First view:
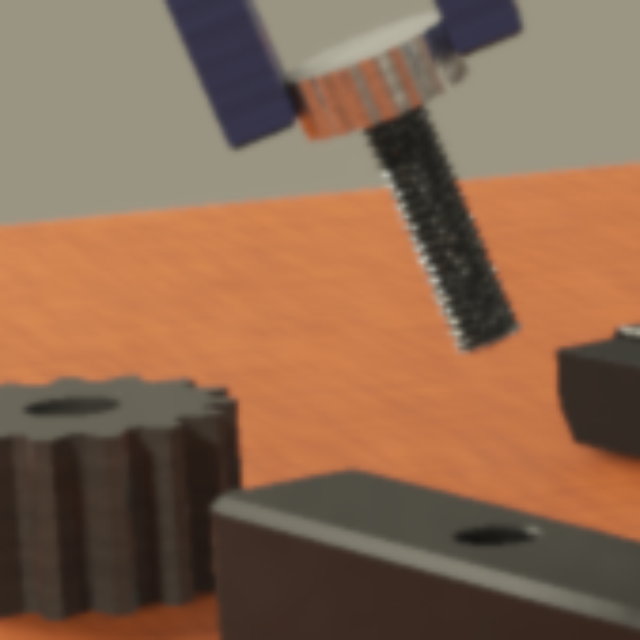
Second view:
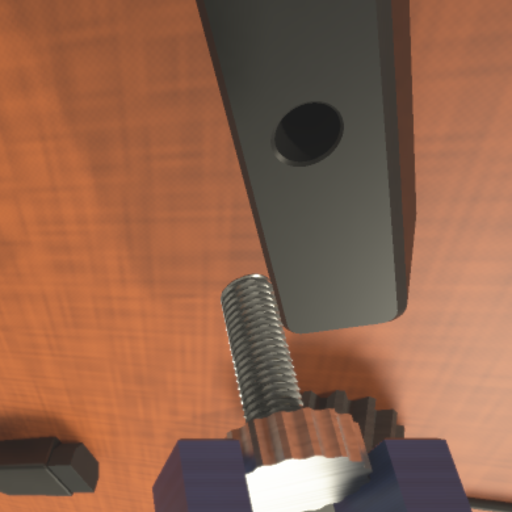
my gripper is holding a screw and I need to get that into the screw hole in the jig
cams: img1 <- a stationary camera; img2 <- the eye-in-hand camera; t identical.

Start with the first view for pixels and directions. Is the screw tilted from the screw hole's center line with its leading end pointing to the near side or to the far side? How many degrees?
Far side, 1°
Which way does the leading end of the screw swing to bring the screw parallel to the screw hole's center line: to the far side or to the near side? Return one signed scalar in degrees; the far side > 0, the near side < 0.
-1
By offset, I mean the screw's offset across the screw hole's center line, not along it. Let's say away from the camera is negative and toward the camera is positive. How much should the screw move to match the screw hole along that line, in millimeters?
+13.6 mm
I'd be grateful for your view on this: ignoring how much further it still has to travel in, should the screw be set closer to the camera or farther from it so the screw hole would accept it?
closer
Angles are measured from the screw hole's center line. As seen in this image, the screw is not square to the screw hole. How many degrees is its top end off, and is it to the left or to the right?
20 degrees, to the left
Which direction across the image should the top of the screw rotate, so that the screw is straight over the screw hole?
Right
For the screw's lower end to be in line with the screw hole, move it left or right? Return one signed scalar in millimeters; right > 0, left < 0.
-0.4
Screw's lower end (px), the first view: (490, 340)
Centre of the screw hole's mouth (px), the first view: (497, 535)
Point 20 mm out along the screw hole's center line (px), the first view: (487, 355)
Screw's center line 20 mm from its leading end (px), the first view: (419, 176)
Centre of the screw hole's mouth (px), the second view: (306, 135)
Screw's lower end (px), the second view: (245, 291)
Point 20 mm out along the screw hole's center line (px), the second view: (286, 226)
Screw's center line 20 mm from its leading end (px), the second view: (269, 394)
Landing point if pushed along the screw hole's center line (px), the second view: (264, 211)
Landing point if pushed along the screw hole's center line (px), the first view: (499, 507)
